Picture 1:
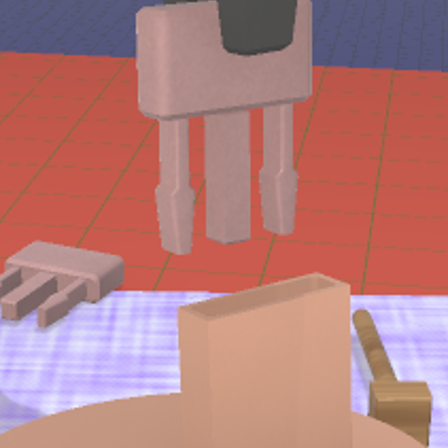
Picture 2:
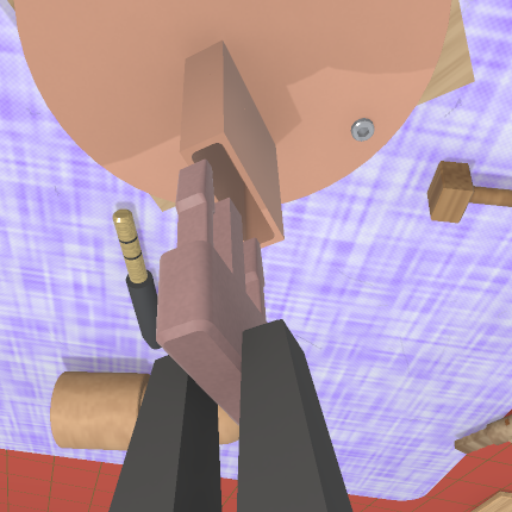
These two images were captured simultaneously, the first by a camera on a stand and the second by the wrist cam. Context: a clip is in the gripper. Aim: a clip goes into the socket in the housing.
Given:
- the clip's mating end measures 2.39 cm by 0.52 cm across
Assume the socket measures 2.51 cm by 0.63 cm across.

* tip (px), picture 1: (228, 240)
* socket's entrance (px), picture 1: (264, 295)
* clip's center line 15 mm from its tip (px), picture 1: (227, 145)
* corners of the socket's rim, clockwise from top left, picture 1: (187, 307), (315, 275), (339, 284), (210, 317)
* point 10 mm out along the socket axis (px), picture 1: (262, 235)
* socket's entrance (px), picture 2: (235, 198)
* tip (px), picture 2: (222, 210)
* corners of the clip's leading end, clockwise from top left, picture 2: (178, 170), (206, 158), (261, 245), (235, 254)
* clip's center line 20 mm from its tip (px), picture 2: (224, 297)
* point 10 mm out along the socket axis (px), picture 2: (236, 234)
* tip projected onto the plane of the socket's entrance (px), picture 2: (221, 173)
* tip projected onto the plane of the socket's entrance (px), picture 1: (230, 303)
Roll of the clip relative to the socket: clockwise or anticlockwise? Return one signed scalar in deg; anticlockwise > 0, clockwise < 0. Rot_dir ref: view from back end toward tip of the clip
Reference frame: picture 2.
0
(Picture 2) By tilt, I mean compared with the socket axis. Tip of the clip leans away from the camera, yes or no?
No
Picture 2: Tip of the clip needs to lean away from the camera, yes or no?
Yes
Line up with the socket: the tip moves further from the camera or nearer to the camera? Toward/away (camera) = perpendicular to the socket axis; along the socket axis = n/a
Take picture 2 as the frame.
further
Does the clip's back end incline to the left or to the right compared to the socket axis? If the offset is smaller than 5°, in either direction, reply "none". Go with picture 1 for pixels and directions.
none
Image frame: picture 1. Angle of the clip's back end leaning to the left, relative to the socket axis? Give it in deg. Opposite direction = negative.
-1
